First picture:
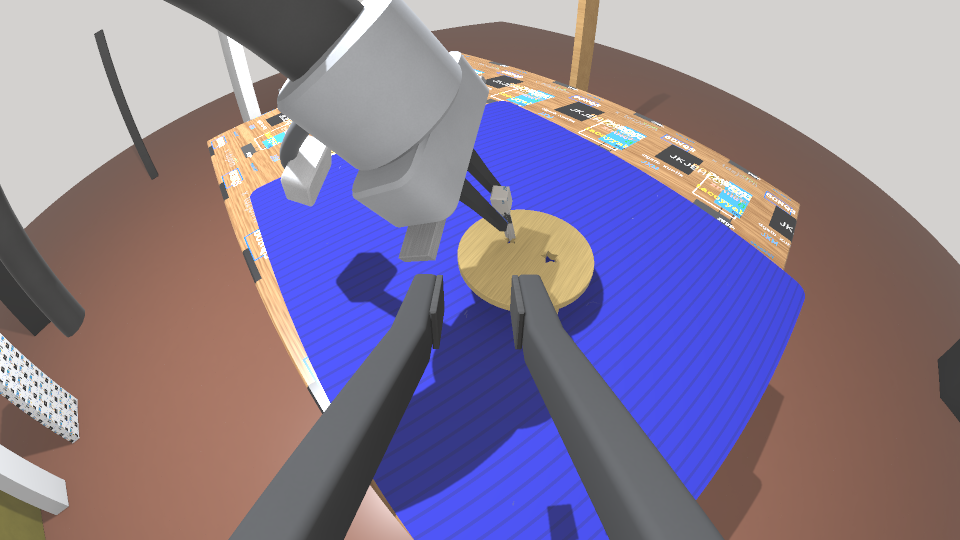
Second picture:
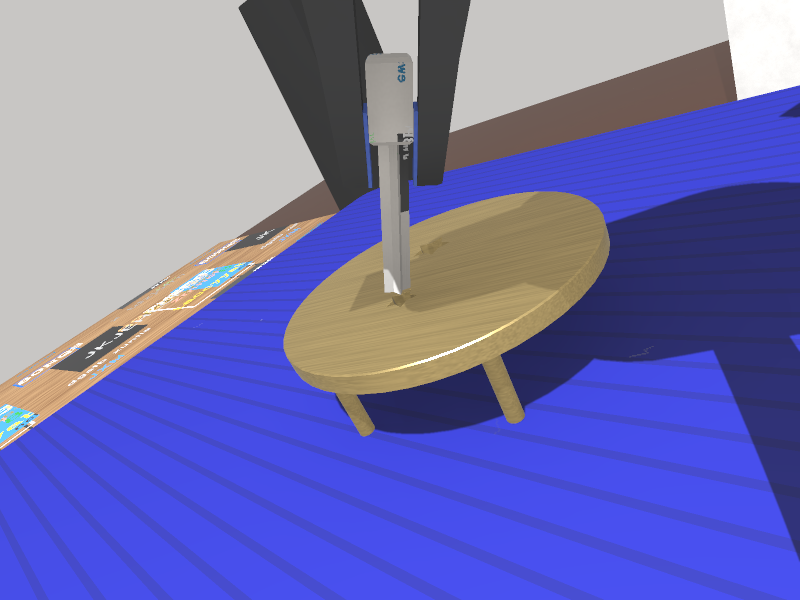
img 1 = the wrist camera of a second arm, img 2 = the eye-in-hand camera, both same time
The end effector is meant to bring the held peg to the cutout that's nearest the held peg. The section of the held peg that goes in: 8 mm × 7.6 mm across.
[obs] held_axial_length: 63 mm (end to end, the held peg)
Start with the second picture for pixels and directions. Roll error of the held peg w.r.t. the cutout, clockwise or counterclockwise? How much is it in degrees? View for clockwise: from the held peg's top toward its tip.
20 deg counterclockwise
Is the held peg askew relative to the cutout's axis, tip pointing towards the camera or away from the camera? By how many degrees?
11 deg away
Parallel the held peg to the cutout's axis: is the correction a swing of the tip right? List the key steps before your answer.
Tip at x=396, y=288
50 mm back along its center line: x=390, y=111
If it were straight, that would be at x=317, y=125
The difference has a component of 69.9 px right
At about 3.98 px/mm, that's 69.9 / 3.98 = 17.6 mm
Its top leans asin(17.6 / 50) = 21° that way, so its tip points left
Final answer: Yes
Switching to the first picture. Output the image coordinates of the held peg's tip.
x=510, y=236
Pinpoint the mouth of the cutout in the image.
x=510, y=239
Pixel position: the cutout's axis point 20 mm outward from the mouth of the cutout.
x=512, y=220
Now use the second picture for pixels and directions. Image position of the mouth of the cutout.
x=401, y=298
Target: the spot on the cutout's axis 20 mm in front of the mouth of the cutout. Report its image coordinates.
x=372, y=240
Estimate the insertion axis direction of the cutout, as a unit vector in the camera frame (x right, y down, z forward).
[0.40, 0.83, 0.39]
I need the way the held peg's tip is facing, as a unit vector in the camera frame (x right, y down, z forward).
[0.02, 0.85, 0.52]
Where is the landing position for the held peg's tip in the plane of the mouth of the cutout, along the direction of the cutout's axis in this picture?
x=401, y=298
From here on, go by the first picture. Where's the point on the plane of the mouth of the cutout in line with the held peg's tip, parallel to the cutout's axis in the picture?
x=510, y=239
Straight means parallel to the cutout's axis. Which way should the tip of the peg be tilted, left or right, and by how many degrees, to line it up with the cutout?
Left, 9 degrees
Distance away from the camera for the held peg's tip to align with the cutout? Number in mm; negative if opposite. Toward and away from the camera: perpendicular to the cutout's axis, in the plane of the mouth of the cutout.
0.1
